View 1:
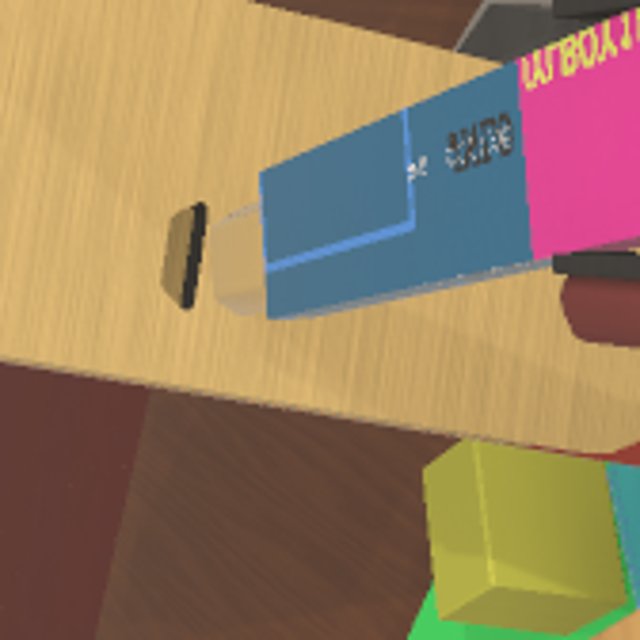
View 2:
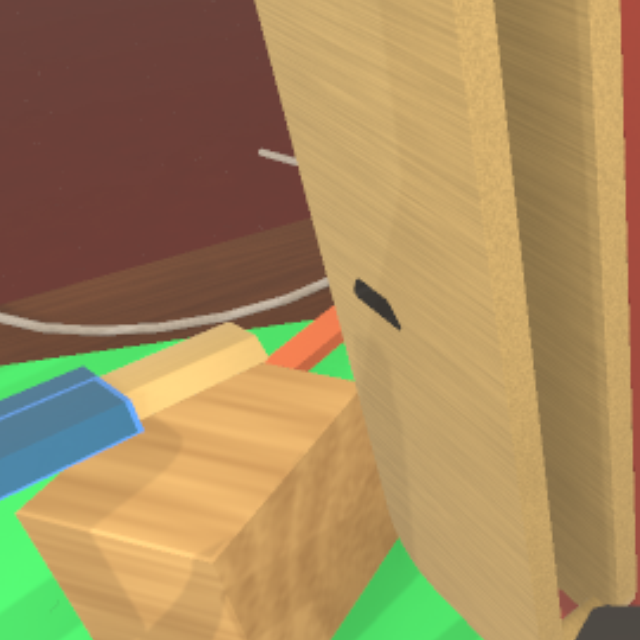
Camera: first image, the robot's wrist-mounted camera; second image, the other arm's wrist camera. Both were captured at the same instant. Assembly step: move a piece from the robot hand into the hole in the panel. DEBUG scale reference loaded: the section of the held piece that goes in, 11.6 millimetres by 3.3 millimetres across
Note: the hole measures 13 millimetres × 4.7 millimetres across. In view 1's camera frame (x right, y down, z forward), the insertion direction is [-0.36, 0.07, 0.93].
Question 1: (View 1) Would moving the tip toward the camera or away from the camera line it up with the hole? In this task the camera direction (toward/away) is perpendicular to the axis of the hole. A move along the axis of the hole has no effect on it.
away
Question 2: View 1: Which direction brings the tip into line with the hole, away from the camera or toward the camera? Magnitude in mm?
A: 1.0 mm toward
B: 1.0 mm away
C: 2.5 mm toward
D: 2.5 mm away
D
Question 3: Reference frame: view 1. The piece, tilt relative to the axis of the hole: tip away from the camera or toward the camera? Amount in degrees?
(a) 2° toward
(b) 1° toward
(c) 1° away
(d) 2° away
d
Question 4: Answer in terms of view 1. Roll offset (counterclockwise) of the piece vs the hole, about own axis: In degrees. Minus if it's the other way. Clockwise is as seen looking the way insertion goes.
11
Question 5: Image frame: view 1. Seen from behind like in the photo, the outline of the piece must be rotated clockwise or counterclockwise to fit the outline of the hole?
clockwise
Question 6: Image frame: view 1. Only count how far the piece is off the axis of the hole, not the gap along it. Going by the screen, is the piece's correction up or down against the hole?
The correction is up on the screen.
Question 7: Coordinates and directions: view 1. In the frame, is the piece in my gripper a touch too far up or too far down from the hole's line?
down
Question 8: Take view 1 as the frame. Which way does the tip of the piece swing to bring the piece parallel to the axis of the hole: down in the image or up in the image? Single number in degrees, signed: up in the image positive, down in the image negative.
5
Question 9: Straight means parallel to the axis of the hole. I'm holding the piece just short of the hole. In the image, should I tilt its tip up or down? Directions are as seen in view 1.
Up
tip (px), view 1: (224, 264)
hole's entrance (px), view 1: (183, 254)
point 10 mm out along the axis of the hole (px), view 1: (216, 250)
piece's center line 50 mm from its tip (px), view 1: (437, 195)
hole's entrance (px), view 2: (375, 301)
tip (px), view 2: (245, 338)
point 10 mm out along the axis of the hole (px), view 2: (310, 331)
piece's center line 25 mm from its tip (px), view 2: (38, 430)
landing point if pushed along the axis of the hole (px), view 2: (364, 284)
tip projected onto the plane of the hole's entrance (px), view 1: (165, 269)
